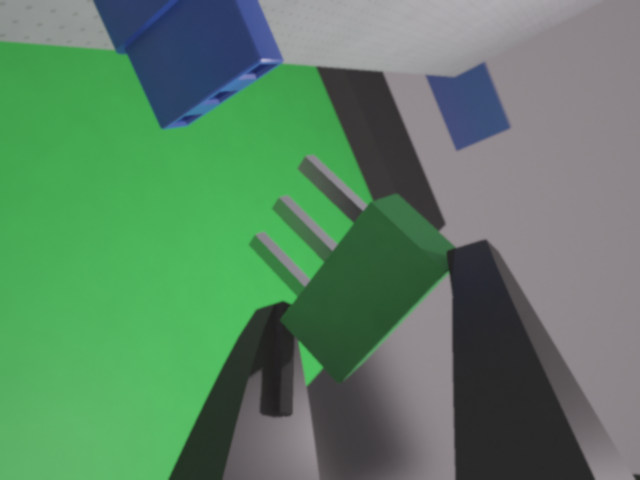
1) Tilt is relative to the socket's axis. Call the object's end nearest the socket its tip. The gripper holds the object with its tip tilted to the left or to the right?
The tip is tilted to the left.
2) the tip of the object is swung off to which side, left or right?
left
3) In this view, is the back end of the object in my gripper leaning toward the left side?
No
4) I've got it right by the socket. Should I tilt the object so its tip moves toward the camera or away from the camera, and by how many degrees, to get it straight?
Tip toward the camera, 21°
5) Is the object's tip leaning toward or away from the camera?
It's leaning away from the camera.
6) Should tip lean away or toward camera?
toward
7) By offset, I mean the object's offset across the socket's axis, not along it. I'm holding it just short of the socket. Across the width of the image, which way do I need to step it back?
To the left.
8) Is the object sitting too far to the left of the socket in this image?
No
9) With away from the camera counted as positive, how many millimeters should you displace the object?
-3.0 mm
